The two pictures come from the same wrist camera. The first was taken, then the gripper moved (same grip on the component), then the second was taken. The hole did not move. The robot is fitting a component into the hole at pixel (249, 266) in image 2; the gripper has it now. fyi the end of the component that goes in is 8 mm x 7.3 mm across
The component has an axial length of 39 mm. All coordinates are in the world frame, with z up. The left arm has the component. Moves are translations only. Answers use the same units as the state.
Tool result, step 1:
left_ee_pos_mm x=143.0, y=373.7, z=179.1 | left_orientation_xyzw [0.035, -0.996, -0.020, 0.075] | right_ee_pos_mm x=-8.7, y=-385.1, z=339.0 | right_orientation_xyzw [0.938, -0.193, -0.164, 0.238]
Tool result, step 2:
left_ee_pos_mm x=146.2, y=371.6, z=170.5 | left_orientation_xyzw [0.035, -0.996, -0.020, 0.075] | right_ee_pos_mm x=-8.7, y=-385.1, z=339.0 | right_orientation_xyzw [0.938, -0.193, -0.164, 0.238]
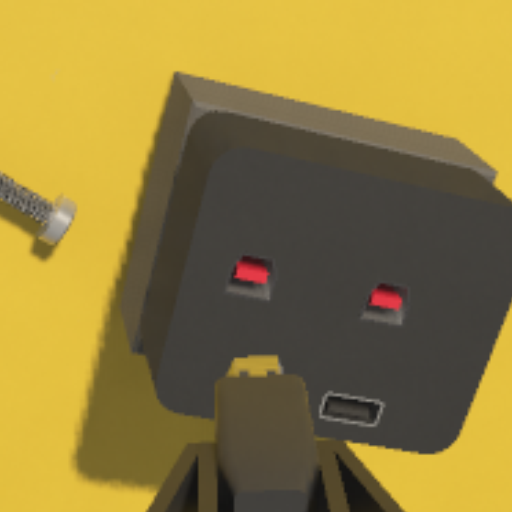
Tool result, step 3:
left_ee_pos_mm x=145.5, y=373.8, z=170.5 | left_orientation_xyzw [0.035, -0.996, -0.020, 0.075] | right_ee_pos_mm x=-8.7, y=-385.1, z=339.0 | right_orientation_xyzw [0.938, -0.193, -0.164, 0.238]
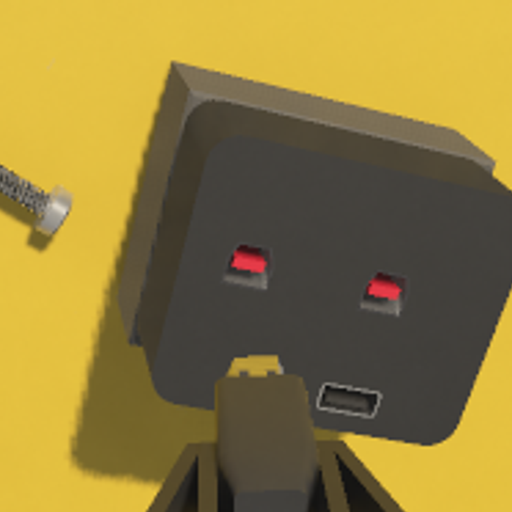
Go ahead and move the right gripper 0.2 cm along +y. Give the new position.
x=-8.7, y=-383.1, z=339.0
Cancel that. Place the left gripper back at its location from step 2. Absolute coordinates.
x=146.2, y=371.6, z=170.5
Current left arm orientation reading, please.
[0.035, -0.996, -0.020, 0.075]
